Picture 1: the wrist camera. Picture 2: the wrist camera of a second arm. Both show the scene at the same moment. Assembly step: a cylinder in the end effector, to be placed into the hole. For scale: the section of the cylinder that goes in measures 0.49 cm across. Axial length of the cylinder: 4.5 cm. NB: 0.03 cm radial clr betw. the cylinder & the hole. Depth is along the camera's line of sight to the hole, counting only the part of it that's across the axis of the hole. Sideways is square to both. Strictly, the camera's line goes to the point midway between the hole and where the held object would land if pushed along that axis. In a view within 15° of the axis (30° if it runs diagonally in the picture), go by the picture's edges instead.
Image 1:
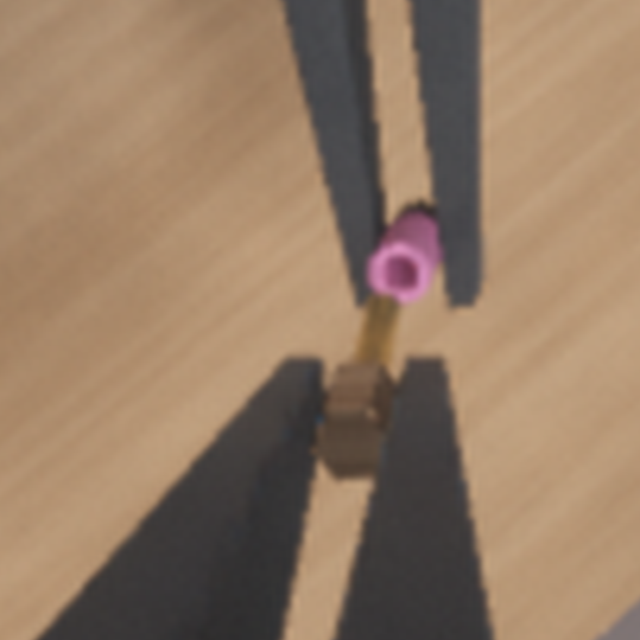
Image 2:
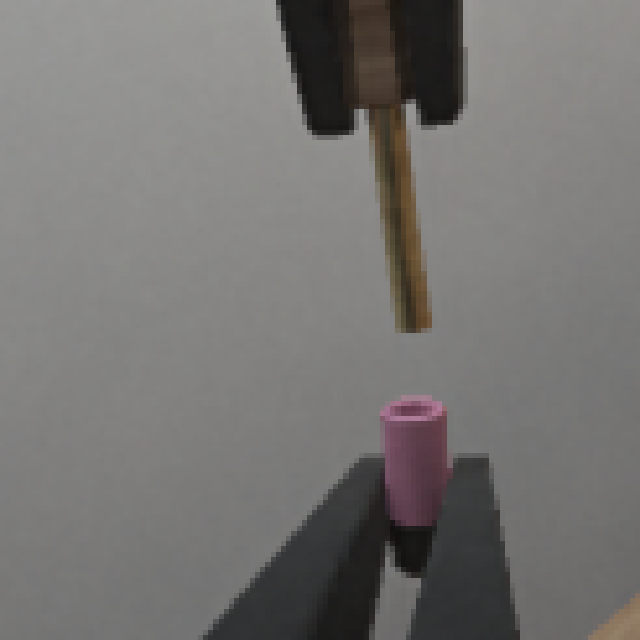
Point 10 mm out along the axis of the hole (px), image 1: [389, 298]
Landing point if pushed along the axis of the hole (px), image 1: [395, 281]
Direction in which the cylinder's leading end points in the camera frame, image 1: [-0.03, -0.21, 0.98]
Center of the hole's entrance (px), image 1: [400, 274]
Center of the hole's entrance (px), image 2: [413, 408]
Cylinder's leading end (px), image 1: [383, 307]
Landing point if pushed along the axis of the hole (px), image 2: [419, 405]
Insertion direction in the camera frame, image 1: [0.05, -0.21, 0.98]
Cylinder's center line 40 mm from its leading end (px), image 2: [375, 25]
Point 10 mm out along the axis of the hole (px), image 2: [408, 336]
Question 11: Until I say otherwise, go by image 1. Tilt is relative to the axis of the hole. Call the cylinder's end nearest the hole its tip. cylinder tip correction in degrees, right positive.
4
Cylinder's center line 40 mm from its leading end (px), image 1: [356, 429]
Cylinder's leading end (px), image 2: [414, 328]
